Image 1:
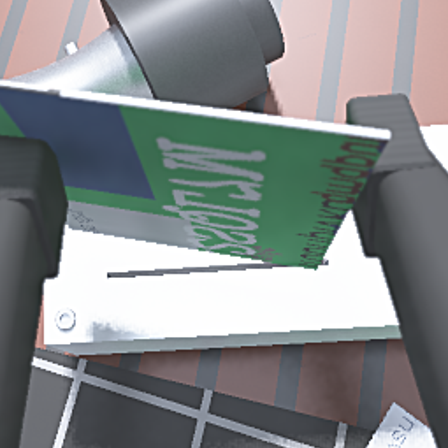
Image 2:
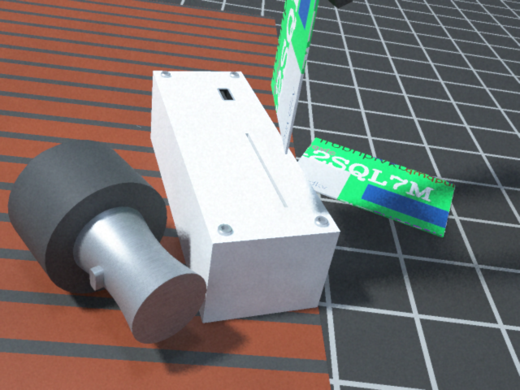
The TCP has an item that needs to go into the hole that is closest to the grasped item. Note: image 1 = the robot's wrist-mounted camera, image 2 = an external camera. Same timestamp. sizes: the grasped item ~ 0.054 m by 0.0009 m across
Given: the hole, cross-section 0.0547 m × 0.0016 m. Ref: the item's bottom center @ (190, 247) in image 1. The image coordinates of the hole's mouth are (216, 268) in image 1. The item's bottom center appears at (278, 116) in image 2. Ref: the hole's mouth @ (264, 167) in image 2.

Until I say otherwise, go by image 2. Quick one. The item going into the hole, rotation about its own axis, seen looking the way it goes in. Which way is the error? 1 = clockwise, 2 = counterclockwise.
1
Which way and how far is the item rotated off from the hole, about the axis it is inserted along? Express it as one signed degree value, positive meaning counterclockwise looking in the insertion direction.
-13°
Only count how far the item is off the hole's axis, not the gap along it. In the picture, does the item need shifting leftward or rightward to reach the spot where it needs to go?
It needs shifting leftward.
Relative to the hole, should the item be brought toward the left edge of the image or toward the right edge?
It should be brought toward the left edge.
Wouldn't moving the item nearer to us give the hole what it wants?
No
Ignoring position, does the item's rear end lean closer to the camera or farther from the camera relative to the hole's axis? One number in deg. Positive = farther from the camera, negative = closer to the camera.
0
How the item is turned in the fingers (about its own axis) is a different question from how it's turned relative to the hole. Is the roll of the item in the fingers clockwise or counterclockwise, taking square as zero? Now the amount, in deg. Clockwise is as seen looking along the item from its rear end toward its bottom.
13 degrees clockwise
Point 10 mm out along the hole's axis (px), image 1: (215, 261)
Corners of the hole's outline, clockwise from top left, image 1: (109, 272), (324, 258), (325, 265), (110, 278)
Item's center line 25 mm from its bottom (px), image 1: (182, 221)
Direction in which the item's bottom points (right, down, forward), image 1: [0.12, 0.42, 0.90]
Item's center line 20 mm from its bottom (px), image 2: (287, 67)
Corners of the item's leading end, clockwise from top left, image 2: (271, 86), (273, 87), (286, 152), (284, 152)
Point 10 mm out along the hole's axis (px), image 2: (268, 146)
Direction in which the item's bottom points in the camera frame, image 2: [-0.15, 0.80, 0.58]
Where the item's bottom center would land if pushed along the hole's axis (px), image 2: (267, 173)
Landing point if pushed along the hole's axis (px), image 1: (196, 268)
